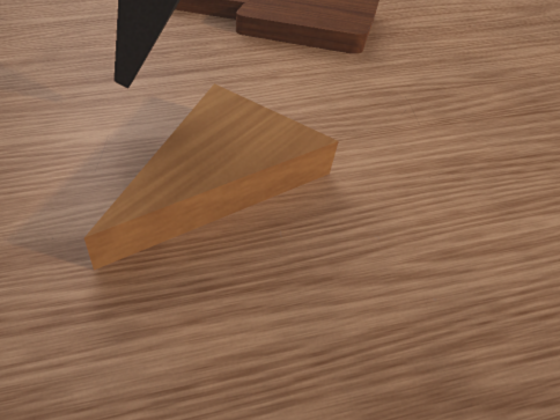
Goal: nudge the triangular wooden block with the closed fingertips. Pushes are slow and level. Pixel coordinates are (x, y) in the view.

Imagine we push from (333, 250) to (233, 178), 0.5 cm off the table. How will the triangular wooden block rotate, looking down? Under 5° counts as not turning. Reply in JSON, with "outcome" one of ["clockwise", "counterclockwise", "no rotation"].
{"outcome": "no rotation"}
